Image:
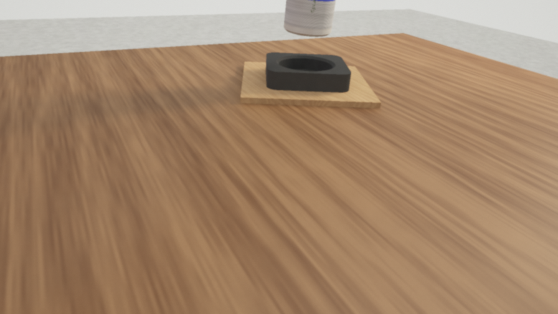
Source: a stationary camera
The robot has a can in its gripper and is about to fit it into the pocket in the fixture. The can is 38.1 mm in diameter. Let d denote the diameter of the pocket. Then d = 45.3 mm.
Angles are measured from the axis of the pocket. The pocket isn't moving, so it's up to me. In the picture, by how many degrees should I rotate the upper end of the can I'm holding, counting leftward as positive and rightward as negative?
2°
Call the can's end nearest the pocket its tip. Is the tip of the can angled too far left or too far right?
Too far left
